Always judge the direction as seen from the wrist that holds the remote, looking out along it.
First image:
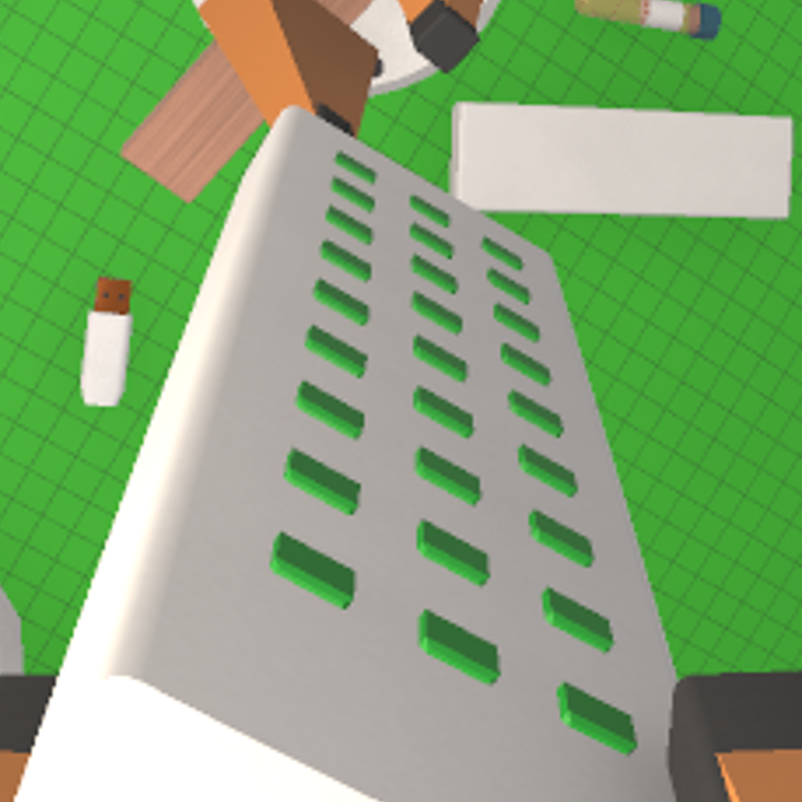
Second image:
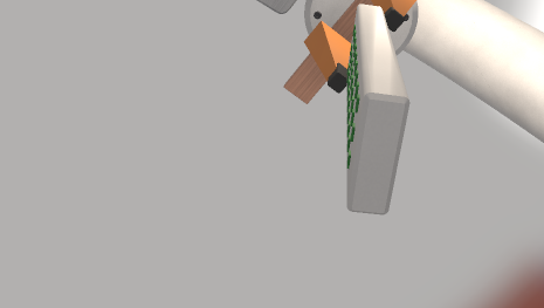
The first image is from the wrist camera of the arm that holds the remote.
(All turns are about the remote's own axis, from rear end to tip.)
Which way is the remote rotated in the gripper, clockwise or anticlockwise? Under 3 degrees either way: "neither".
Clockwise

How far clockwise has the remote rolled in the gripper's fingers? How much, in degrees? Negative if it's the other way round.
32
